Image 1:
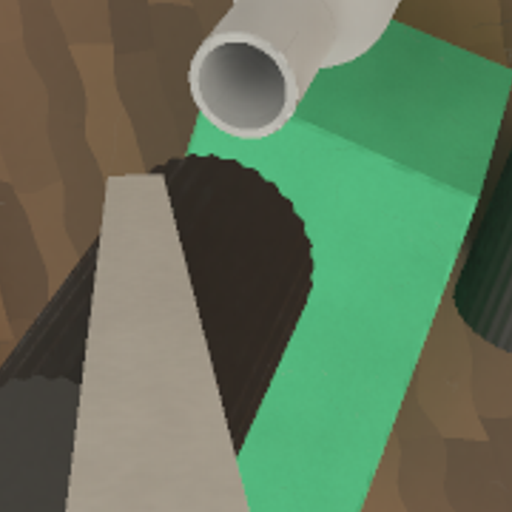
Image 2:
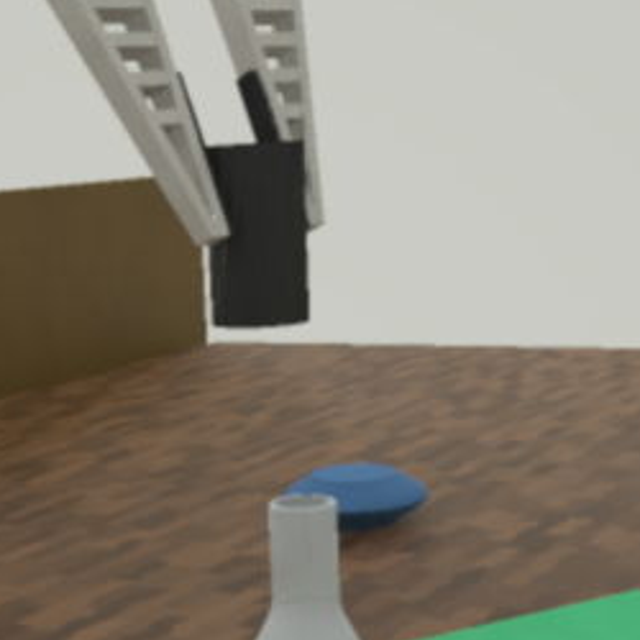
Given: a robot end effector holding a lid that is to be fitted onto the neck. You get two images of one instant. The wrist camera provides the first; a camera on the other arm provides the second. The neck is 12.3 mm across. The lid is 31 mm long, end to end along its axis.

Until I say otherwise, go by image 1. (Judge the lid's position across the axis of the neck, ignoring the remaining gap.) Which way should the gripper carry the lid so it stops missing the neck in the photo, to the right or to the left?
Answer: It should carry it to the left.
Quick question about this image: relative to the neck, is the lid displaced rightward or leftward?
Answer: It's displaced rightward.
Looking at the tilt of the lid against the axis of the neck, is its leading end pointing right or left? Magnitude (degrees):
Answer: 0.0 degrees
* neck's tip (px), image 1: (241, 86)
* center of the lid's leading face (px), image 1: (216, 249)
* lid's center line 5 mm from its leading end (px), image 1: (197, 281)
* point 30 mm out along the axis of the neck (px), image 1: (142, 229)
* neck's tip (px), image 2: (302, 501)
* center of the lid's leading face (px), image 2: (260, 322)
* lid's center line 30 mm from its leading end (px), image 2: (253, 148)
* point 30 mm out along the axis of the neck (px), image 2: (296, 335)
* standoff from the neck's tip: 32 mm
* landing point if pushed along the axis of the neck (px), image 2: (267, 498)
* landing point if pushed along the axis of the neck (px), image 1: (310, 89)
